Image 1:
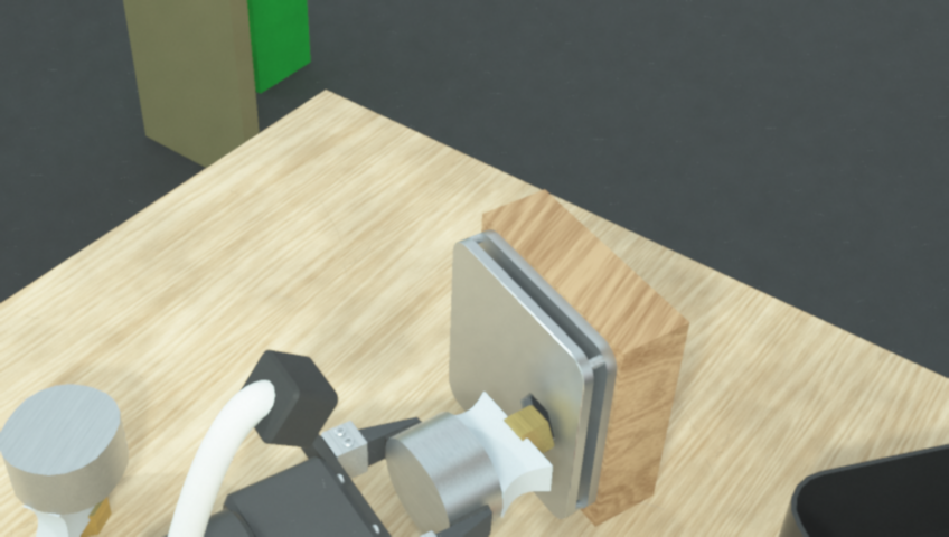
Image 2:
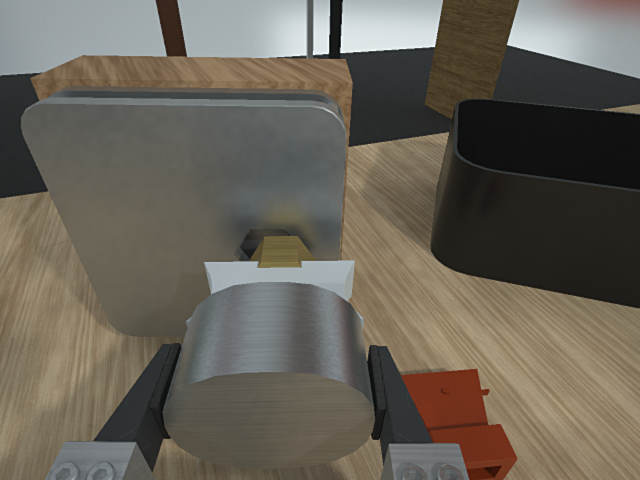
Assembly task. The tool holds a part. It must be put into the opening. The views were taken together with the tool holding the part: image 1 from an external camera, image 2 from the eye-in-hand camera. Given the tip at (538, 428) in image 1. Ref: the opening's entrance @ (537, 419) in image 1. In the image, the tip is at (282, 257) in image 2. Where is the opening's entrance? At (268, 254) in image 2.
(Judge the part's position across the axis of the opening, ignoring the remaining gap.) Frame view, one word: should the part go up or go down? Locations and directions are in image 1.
up
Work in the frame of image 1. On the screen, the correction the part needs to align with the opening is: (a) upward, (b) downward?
(a) upward
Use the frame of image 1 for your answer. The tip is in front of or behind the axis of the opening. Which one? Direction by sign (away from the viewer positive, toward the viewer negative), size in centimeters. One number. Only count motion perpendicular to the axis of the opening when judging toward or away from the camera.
-0.5
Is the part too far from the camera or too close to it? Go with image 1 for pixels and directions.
Too close to the camera, by 5 mm.
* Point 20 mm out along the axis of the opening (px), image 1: (505, 435)
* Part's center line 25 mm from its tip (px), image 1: (498, 449)
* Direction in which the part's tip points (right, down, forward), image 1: [0.82, -0.37, 0.43]
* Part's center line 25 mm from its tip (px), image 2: (279, 300)
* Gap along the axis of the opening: 0.4 cm
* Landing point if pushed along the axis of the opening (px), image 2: (283, 251)
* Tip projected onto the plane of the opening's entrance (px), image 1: (544, 425)
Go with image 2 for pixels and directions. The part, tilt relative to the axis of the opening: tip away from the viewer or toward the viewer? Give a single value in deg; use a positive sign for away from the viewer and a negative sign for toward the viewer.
-1
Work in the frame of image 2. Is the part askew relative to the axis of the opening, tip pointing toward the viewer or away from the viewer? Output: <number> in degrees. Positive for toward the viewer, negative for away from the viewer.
+1
